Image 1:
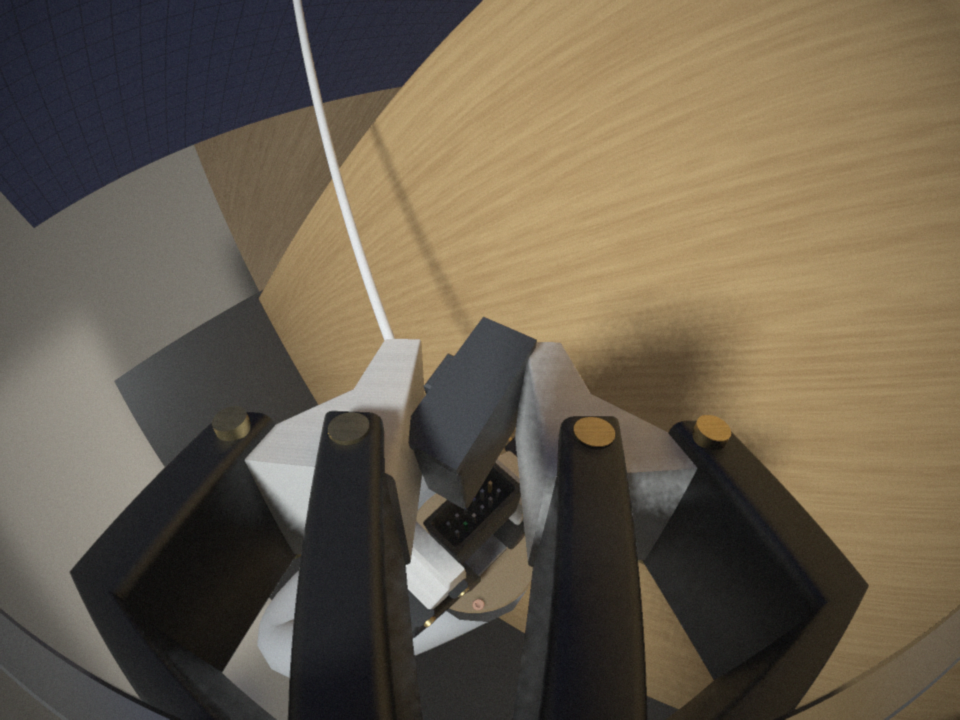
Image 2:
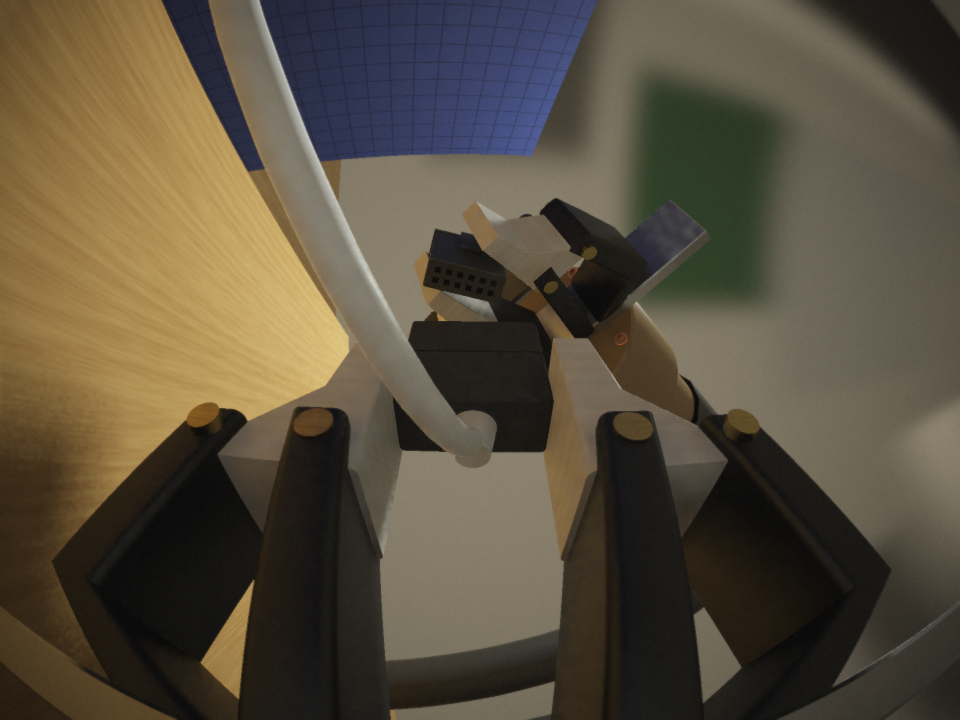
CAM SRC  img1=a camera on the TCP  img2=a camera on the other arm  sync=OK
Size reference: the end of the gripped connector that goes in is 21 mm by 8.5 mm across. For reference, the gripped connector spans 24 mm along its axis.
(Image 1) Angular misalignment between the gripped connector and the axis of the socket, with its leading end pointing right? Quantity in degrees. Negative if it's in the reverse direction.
0
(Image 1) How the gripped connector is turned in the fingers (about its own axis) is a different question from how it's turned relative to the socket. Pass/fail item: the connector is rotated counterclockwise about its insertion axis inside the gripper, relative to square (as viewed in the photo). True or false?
False
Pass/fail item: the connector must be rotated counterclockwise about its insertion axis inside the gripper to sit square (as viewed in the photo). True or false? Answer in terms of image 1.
True
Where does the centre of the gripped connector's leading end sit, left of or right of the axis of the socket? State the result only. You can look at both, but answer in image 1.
Right
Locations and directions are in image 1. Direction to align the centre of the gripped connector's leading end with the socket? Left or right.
Left
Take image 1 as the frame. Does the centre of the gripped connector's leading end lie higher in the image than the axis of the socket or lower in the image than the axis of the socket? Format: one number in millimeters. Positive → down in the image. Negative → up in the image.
-3
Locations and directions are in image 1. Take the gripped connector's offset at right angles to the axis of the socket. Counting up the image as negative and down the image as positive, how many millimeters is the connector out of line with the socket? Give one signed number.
-3 mm
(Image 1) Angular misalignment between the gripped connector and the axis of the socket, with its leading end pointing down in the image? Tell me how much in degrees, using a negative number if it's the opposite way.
0
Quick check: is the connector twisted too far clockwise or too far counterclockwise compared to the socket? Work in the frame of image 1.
counterclockwise
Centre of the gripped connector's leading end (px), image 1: (475, 452)
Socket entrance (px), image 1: (473, 505)
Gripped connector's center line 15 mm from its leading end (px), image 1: (473, 416)
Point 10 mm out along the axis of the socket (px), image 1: (472, 495)
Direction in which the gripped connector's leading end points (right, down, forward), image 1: [0.01, 0.56, 0.83]
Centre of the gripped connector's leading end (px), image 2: (464, 281)
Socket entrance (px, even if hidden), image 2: (474, 346)
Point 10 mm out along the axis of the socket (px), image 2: (474, 322)
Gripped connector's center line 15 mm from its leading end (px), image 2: (465, 260)
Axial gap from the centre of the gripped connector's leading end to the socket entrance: 29 mm
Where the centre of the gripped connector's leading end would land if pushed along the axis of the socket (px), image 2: (460, 340)
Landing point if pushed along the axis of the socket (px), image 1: (477, 494)
